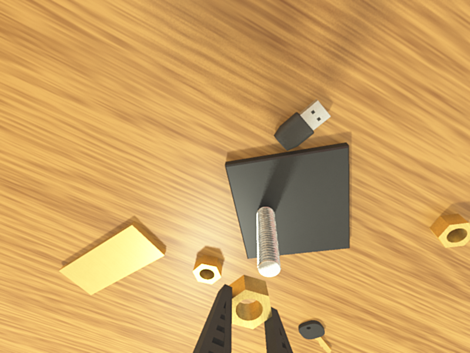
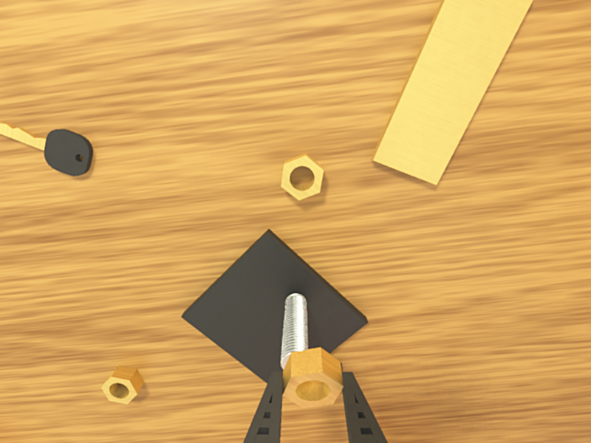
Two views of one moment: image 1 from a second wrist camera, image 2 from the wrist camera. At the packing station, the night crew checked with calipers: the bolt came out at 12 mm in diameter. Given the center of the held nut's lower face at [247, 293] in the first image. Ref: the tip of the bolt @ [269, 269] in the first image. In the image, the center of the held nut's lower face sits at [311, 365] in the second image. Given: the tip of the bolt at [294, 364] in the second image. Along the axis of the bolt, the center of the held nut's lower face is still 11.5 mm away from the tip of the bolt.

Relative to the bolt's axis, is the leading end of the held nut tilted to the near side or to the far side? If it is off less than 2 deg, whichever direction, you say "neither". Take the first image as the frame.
far side

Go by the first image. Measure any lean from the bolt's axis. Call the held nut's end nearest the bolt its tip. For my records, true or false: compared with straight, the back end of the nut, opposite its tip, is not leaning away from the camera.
True

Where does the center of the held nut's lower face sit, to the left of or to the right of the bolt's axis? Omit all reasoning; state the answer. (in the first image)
left

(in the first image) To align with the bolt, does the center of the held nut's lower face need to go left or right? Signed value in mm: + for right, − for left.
11.1

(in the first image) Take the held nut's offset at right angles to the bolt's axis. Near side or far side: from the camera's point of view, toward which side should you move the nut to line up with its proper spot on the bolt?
Near side

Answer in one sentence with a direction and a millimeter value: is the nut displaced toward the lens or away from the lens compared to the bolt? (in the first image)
It is displaced 3.7 mm away from the lens.
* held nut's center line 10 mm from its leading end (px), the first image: [249, 309]
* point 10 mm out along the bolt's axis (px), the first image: [270, 285]
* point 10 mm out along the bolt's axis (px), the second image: [294, 382]
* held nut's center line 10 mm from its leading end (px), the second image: [312, 390]
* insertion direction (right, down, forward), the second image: [0.01, -0.31, 0.95]
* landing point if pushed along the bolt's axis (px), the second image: [310, 345]
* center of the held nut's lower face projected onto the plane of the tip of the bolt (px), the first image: [247, 274]

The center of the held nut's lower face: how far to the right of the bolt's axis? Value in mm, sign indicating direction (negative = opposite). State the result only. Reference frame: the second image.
6.7

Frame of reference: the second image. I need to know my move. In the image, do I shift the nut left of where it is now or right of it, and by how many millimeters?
Left of it, 6.7 mm
